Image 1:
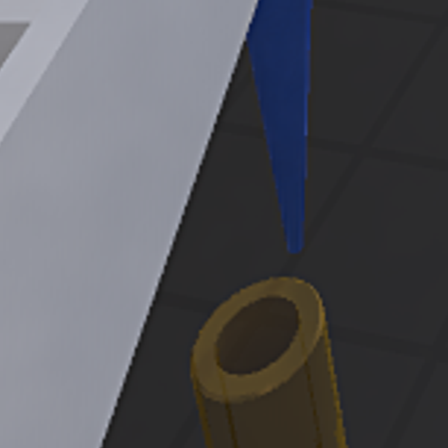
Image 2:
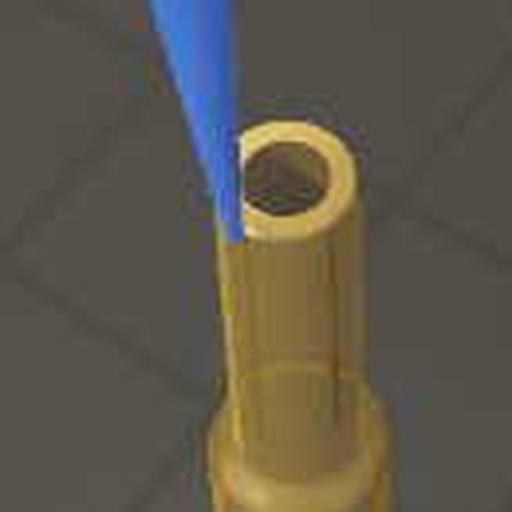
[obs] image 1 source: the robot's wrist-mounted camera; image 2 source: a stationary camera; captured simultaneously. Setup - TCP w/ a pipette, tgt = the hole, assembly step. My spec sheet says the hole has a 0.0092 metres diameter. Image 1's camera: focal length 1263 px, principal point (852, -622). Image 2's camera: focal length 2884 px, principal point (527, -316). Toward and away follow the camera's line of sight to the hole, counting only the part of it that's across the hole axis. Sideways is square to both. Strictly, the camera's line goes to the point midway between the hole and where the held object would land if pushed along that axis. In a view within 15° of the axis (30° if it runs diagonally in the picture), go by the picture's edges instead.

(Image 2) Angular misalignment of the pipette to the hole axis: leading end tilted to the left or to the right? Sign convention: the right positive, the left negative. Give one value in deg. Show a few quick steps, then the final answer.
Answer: Leading end at (234, 235)
30 mm back along its center line: (198, 35)
If it were straight, that would be at (220, 43)
The difference has a component of 20.9 px to the left
At about 11.2 px/mm, that's 20.9 / 11.2 = 1.9 mm
Its top leans asin(1.9 / 30) = 4° that way, so its leading end points to the right
Answer: +4

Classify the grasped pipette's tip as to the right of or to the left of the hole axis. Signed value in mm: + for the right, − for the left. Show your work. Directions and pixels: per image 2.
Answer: Leading end at (234, 235), hole at (285, 178)
Gap along the axis ≈ 2.0 mm
Pushed straight in, it lands at (235, 247)
Its miss has a component of 54.3 px to the left
Scale that way ≈ 10.19 px/mm
Offset = 54.3 / 10.19 = 5.3 mm
Answer: -5.3

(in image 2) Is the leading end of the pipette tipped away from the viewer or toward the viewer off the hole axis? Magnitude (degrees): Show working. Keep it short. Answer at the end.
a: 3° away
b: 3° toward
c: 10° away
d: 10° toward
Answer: If it were straight, the pipette would be seen about 34° from end-on
It's seen about 37° from end-on
Its top leans 37 - 34 = 3° away from the viewer, so its leading end points toward the viewer
Answer: b

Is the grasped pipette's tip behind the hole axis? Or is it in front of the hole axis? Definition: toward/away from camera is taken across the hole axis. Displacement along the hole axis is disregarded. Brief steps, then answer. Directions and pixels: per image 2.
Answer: Image 2: leading end at (234, 235), hole at (285, 178)
Image 1: leading end at (295, 247), hole at (257, 334)
Let g be the gap along the axis, d the offset away from image 2's camera, and s the offset to the right in image 2
s ≈ -5.3 mm
In image 2 it looks -5.1 mm out along the axis: 0.58 g + 0.81 d + 0.01 s = -5.1
In image 1 it looks 6.9 mm out along the axis: 0.65 g - 0.76 d + 0.04 s = 6.9
Solving: g = 2.0 mm, d = -7.7 mm
Answer: In front

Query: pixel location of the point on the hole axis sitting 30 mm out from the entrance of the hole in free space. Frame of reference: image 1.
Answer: (220, 137)

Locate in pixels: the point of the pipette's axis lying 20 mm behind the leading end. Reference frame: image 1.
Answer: (285, 122)

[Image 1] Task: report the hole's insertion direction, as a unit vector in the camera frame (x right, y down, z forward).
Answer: [0.00, 0.96, 0.29]

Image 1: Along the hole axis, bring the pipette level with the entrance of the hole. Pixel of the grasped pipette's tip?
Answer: (297, 259)

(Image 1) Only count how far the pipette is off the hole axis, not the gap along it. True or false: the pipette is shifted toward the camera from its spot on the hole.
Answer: False

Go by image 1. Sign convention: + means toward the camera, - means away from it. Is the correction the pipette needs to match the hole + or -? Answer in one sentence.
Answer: The correction is +.
